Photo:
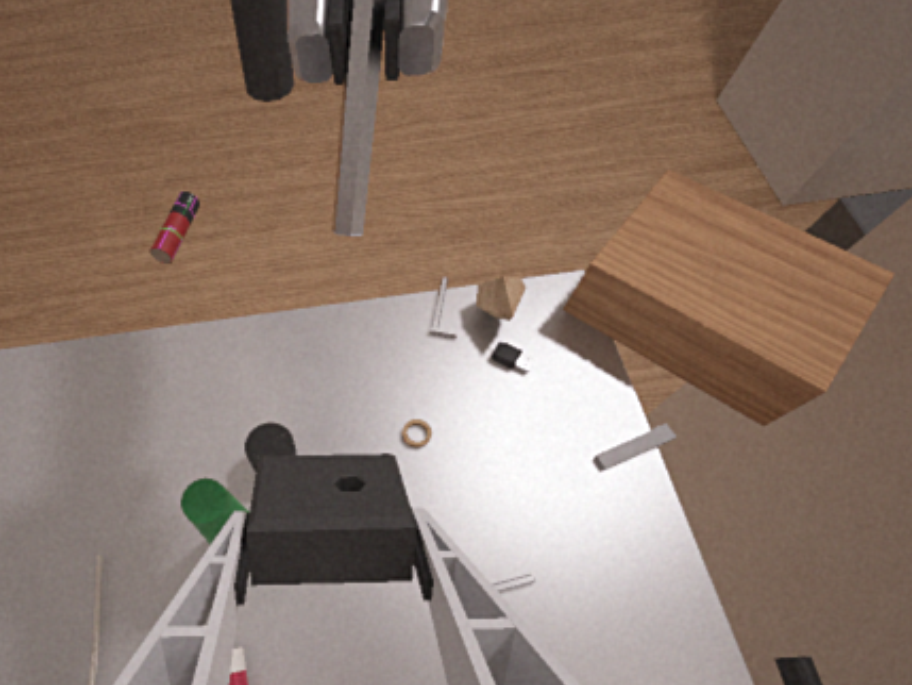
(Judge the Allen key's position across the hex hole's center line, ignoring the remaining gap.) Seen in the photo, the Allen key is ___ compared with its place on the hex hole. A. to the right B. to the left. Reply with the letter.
B
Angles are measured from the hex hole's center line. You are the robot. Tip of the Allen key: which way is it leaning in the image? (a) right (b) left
b
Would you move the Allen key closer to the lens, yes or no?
Yes
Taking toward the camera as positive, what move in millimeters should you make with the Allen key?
8 mm
